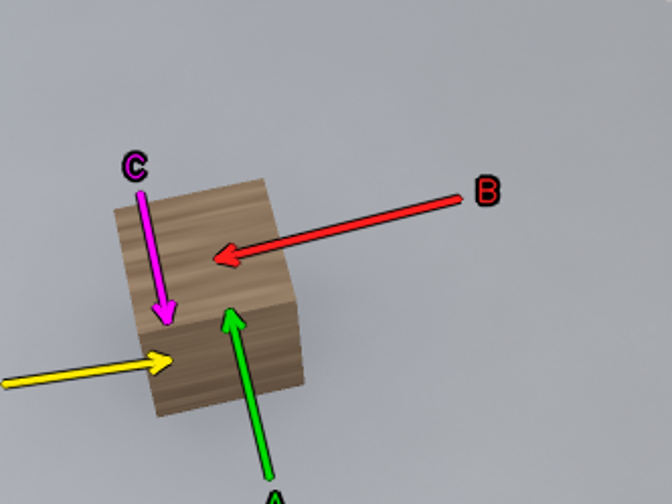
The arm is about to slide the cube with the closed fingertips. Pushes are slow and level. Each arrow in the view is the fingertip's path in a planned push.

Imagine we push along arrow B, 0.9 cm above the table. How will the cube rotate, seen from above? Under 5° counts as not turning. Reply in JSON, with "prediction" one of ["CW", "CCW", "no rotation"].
{"prediction": "CCW"}
